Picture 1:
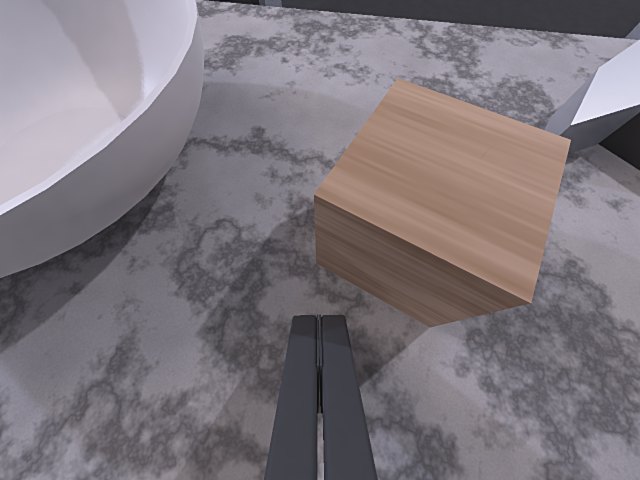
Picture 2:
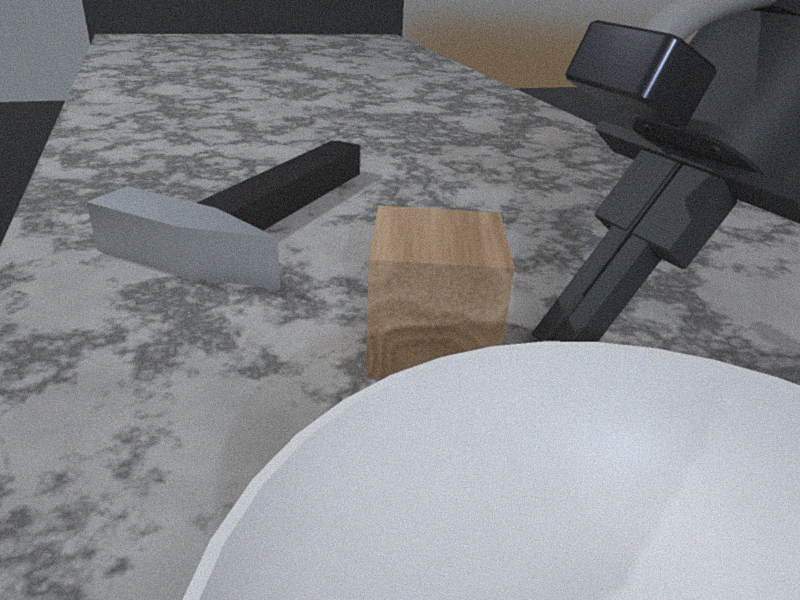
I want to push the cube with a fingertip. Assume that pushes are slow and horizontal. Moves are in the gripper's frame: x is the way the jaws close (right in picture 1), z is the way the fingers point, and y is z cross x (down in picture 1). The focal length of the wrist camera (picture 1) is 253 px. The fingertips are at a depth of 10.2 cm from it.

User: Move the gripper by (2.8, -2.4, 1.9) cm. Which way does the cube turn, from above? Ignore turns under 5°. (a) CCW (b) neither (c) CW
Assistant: b
